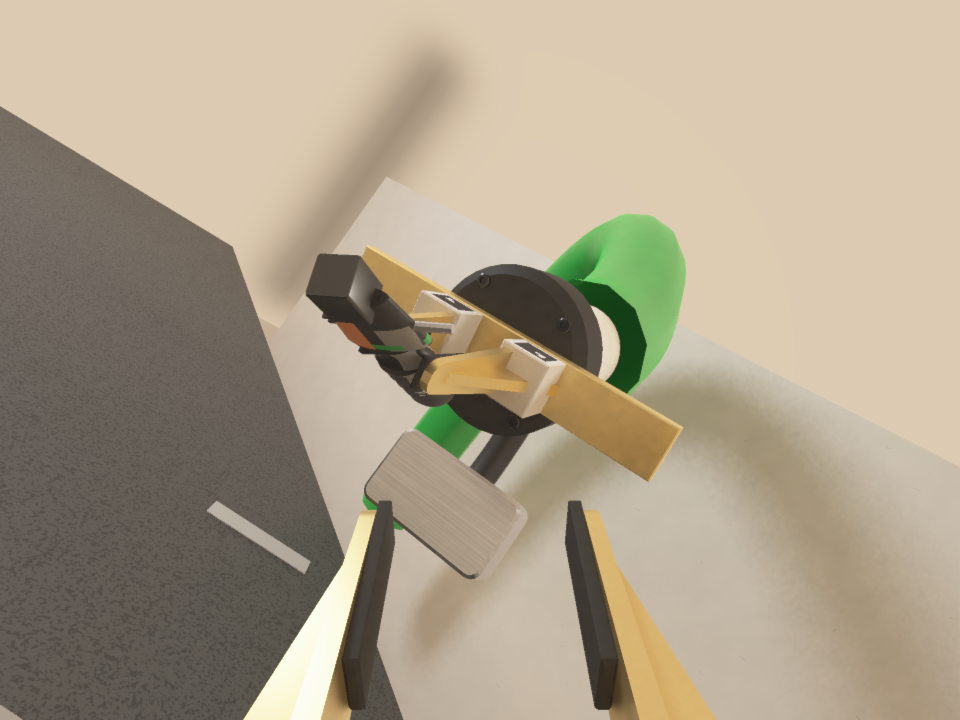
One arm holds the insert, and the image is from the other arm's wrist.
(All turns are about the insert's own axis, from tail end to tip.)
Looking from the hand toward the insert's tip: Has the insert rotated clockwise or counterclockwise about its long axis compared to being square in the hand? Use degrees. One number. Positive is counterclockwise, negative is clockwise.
-25
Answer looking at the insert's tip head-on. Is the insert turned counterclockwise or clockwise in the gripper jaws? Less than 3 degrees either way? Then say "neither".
Counterclockwise
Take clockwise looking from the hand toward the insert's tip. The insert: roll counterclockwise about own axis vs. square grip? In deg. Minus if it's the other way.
-25
